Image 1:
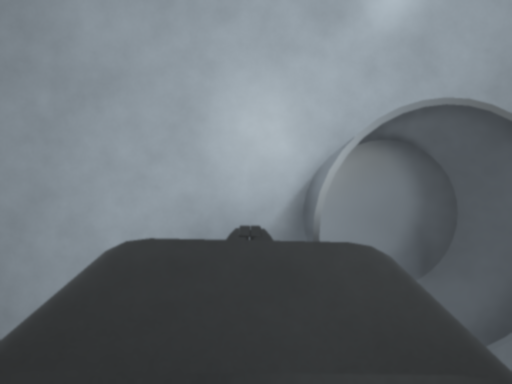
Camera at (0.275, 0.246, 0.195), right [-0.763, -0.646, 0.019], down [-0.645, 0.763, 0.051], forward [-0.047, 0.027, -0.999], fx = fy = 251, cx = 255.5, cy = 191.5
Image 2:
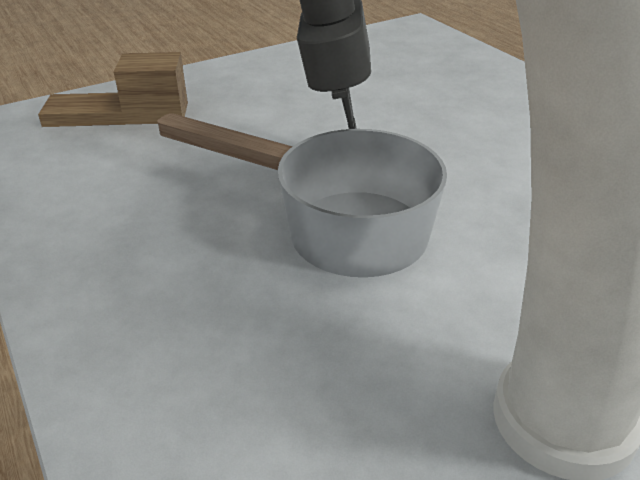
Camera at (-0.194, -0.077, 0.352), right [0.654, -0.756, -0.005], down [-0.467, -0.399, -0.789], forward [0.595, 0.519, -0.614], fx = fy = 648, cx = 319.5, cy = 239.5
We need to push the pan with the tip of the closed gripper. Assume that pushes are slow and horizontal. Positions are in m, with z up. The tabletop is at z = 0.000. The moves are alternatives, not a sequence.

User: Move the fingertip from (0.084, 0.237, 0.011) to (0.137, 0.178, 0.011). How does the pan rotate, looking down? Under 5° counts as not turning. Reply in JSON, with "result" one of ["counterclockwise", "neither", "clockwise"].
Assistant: {"result": "counterclockwise"}

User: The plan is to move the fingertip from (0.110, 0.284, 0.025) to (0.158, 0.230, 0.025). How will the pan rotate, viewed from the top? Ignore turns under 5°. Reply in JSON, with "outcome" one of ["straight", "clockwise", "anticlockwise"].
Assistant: {"outcome": "straight"}

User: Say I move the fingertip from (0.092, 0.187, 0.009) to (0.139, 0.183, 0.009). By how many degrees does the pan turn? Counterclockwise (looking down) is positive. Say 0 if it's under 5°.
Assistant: 6

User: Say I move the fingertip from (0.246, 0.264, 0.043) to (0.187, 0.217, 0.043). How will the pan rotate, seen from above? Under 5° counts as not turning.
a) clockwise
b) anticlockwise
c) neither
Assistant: c
